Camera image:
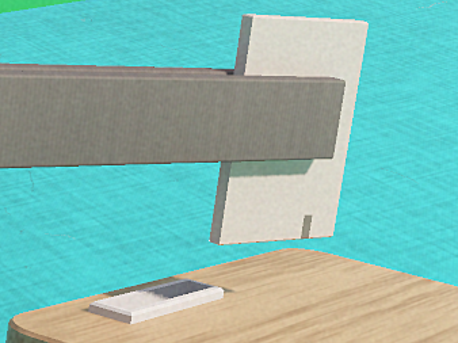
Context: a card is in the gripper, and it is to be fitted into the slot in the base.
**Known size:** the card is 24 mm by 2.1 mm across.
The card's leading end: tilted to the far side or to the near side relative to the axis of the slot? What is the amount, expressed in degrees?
2° to the far side
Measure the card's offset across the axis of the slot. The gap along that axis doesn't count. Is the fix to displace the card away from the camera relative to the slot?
No
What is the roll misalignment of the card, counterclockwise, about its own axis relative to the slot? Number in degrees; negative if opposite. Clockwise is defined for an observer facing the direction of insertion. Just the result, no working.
-19
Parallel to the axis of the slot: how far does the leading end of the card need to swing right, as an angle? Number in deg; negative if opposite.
-1
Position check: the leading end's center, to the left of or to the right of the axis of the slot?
Right
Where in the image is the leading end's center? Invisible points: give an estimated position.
[272, 239]
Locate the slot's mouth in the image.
[160, 294]
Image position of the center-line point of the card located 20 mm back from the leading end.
[294, 103]
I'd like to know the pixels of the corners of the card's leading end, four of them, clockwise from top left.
[208, 242], [322, 233], [332, 237], [219, 245]
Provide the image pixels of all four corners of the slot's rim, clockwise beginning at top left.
[102, 302], [188, 280], [213, 287], [128, 309]
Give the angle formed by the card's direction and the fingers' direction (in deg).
90
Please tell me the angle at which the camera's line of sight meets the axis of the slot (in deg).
77
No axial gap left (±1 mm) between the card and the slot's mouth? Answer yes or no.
No
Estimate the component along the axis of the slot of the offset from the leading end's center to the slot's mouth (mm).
9.5
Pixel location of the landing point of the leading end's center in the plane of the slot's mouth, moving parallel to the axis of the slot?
[261, 302]
